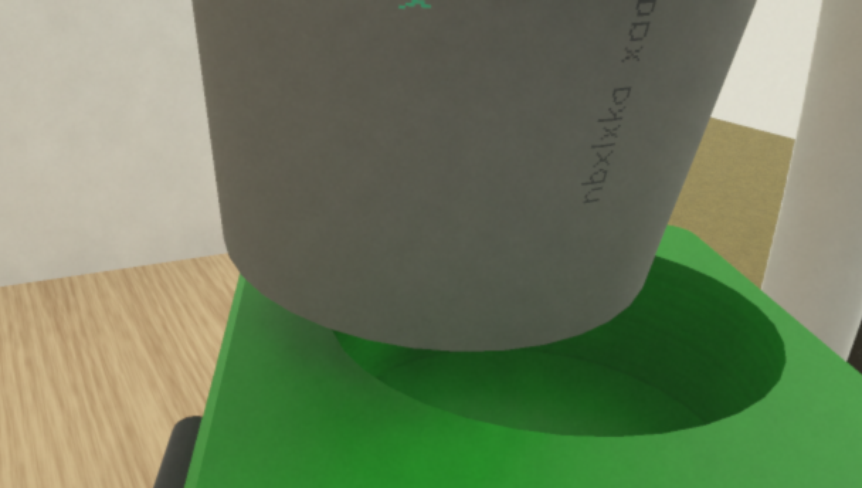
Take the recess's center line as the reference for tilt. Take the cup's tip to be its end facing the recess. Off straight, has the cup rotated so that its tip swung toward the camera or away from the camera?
Away from the camera
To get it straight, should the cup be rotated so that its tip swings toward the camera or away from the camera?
Toward the camera
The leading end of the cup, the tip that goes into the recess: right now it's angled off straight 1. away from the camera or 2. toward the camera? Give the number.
1
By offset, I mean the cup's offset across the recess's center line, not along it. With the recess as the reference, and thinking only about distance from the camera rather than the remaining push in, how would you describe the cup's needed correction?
Closer to the camera
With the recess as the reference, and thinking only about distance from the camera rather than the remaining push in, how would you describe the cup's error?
Further from the camera than the target
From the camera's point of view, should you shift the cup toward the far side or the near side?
The near side
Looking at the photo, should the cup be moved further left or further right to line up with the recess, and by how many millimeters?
Further right, 15 mm
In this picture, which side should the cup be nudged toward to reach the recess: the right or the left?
It should be nudged toward the right.
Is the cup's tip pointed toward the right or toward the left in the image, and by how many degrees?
Toward the left, 4°
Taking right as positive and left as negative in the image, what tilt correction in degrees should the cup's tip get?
4°
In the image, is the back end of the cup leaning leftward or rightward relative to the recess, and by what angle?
Rightward, 4°
